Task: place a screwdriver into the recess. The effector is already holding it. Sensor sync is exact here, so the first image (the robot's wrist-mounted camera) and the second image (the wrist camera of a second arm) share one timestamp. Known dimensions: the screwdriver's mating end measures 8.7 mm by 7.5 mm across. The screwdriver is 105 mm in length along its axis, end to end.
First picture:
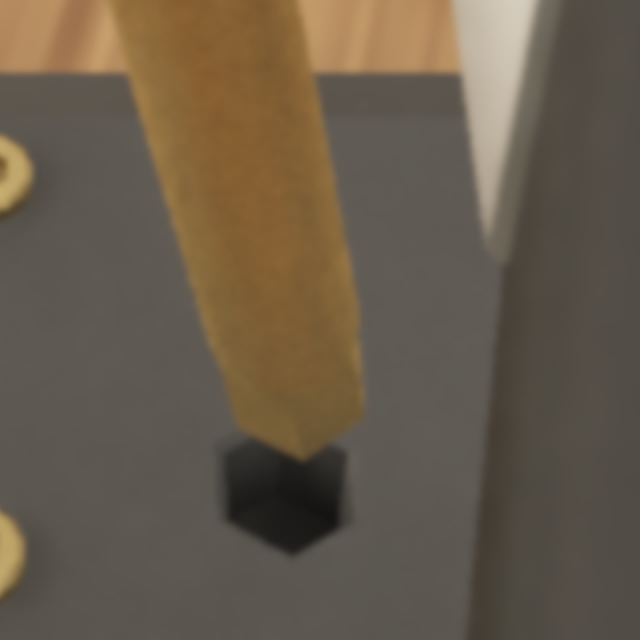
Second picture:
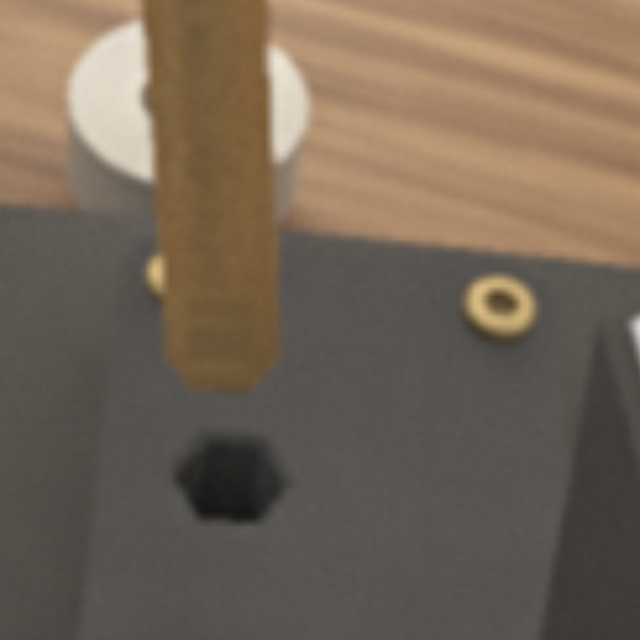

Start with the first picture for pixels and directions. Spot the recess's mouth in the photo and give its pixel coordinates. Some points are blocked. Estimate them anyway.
(288, 482)
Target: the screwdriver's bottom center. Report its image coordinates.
(300, 390)
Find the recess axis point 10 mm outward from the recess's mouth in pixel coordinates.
(298, 400)
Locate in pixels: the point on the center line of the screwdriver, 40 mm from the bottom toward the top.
(219, 60)
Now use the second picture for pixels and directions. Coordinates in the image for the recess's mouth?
(230, 477)
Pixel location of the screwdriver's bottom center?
(223, 363)
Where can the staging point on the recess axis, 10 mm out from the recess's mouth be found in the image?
(241, 401)
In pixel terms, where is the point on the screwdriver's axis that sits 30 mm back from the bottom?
(206, 35)
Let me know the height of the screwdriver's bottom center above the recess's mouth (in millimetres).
14.2 mm
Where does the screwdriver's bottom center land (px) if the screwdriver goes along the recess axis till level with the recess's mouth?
(210, 473)
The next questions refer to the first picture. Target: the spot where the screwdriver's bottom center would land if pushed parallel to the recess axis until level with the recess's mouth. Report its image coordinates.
(286, 507)
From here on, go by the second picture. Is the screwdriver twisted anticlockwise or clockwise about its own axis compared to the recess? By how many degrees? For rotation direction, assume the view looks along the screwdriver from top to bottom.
0.0°
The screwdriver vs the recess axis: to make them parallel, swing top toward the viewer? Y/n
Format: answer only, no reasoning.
yes
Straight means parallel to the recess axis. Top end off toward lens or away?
away
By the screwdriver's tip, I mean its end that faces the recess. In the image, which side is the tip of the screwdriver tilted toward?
Right
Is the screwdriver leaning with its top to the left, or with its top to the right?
Top to the left
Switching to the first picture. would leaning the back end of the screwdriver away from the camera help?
yes
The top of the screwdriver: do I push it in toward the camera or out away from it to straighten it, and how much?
Out away from the camera, 8.6 degrees
